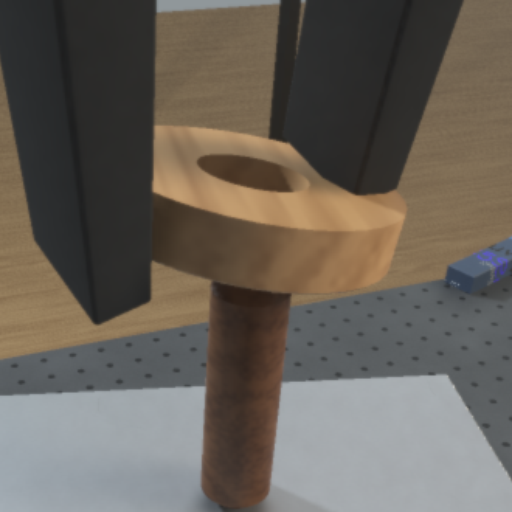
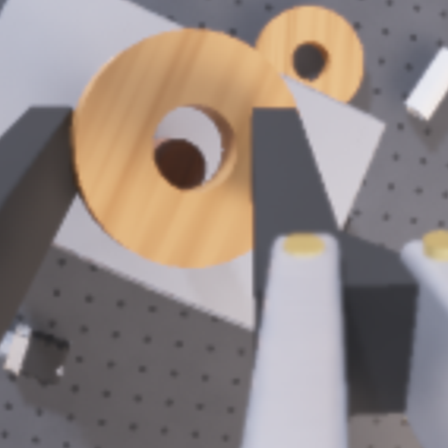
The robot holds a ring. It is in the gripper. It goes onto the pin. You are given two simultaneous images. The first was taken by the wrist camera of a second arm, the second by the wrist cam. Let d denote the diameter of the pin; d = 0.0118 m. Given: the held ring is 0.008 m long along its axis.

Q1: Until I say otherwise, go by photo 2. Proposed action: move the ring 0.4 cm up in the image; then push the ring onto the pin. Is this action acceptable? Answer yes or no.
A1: No. That move goes the wrong way. Swing the ring's tail end 11° left, pivoting on its leading end. Move the ring 0.4 cm down in the image. Then guide it straight on.

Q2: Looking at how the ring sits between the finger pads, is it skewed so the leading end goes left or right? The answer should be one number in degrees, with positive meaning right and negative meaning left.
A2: -21

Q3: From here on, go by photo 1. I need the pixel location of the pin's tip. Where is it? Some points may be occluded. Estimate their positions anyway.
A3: (252, 274)

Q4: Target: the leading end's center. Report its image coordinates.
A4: (240, 230)

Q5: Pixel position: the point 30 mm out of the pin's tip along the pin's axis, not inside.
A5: (269, 57)

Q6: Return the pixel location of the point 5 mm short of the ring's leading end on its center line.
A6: (247, 196)

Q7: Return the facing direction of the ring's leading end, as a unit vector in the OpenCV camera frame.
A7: [-0.18, 0.85, 0.50]

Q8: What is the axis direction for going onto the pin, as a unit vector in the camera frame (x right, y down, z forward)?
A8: [-0.03, 0.80, 0.60]

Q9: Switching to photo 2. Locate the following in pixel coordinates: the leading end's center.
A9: (181, 148)

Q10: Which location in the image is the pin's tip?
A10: (178, 168)

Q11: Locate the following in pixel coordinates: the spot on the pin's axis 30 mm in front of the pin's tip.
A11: (196, 176)

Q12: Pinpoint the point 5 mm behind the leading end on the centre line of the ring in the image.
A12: (189, 148)

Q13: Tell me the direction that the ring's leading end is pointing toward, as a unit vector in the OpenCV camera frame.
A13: [-0.36, 0.13, 0.92]

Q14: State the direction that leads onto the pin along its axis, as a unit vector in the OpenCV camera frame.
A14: [-0.18, 0.12, 0.98]

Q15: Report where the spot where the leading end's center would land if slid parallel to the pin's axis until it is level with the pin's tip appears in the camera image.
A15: (179, 148)

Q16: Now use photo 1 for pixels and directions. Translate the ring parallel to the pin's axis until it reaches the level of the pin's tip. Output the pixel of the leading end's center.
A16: (238, 262)
